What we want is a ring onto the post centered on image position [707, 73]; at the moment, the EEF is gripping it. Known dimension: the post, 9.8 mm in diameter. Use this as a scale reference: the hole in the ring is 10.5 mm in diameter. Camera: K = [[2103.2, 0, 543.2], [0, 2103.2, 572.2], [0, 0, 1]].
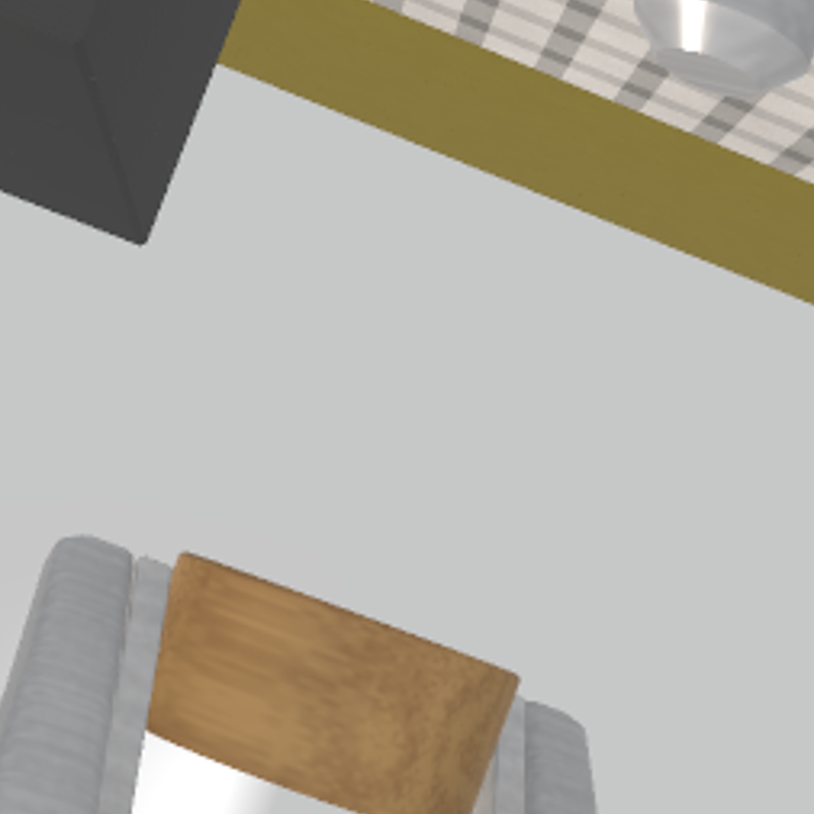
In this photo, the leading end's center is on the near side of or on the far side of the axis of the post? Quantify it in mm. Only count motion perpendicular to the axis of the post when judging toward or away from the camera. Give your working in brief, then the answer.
Leading end at (352, 613), post at (707, 73)
Gap along the axis ≈ 32.9 mm
Pushed straight on, it lands at (537, 124)
Its miss has a component of 108.1 px to the far side
Scale that way ≈ 4.83 px/mm
Offset = 108.1 / 4.83 = 22.4 mm
Final answer: far side, 22.4 mm
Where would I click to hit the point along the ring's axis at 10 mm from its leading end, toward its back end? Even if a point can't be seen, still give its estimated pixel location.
(295, 764)
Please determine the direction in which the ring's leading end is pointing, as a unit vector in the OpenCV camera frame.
[0.35, -0.94, 0.06]
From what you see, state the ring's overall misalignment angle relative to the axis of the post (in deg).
0°
